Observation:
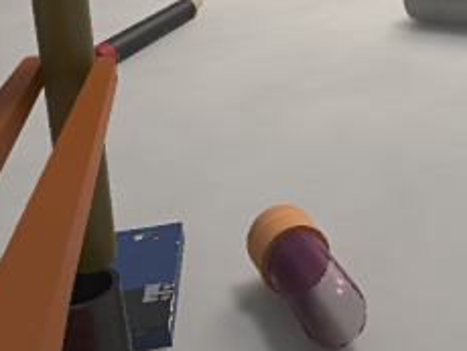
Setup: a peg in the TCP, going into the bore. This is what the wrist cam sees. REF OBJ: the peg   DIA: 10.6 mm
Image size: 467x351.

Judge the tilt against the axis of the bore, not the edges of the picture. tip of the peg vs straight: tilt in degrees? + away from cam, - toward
+16°
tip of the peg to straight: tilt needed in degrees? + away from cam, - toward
-16°
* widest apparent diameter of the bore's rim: 66 px
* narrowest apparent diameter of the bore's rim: 31 px
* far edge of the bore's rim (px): (79, 271)
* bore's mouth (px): (81, 287)
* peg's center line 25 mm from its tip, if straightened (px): (73, 149)
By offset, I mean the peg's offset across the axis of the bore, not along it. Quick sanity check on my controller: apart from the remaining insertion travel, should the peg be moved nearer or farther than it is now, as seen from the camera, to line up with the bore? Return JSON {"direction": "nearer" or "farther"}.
{"direction": "nearer"}
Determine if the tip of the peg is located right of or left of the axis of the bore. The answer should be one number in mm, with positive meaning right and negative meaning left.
3
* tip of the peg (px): (92, 255)
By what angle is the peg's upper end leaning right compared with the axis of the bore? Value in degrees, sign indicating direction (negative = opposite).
2
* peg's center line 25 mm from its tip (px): (81, 164)
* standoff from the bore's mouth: 2 mm
